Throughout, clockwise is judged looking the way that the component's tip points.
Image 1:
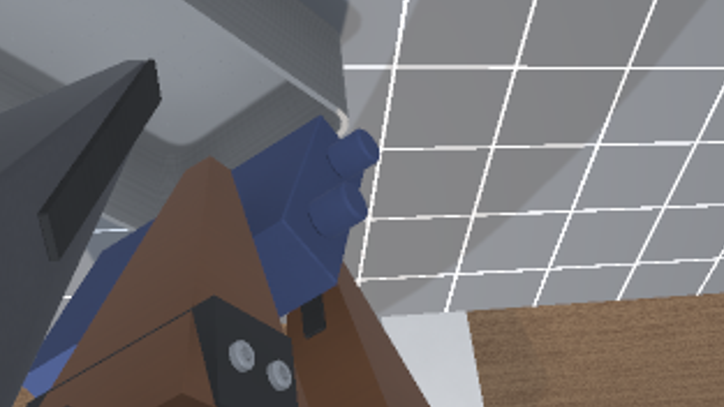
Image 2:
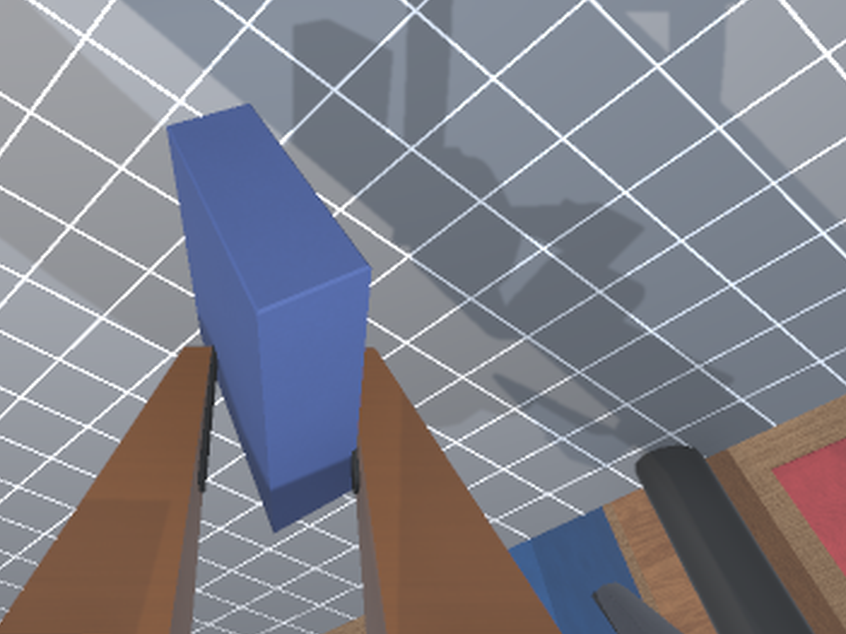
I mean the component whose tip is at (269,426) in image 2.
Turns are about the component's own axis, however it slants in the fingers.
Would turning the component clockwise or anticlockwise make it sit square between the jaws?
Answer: clockwise
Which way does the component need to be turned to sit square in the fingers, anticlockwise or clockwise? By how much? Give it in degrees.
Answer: clockwise, 24.7°
